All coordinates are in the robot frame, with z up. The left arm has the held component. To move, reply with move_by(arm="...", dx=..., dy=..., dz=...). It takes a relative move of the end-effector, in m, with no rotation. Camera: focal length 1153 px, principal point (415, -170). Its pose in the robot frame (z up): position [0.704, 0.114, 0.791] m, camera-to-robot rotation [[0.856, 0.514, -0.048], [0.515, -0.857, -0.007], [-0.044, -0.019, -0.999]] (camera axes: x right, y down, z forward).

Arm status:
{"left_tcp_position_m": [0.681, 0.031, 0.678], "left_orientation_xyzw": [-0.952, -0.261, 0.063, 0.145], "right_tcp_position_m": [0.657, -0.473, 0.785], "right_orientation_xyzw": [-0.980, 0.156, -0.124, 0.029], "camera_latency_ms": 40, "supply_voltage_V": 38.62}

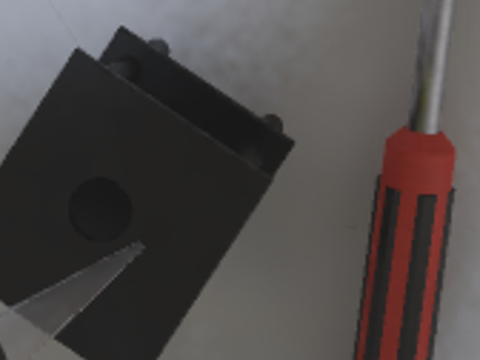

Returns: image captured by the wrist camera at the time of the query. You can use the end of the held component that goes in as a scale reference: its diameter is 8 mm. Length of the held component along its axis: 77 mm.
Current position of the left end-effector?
[0.681, 0.031, 0.678]
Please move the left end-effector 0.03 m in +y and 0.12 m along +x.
move_by(arm="left", dx=0.120, dy=0.030, dz=0.000)
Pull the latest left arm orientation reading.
[-0.952, -0.261, 0.063, 0.145]
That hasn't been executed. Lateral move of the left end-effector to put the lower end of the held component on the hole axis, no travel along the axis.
move_by(arm="left", dx=-0.008, dy=0.000, dz=0.000)
